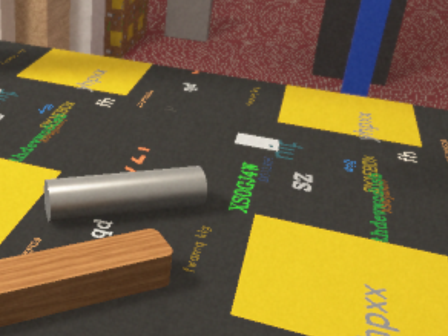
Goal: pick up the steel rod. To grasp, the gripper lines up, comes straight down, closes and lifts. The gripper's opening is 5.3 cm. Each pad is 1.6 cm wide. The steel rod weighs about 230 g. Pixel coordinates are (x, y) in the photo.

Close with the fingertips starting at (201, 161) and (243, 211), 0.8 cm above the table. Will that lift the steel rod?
No
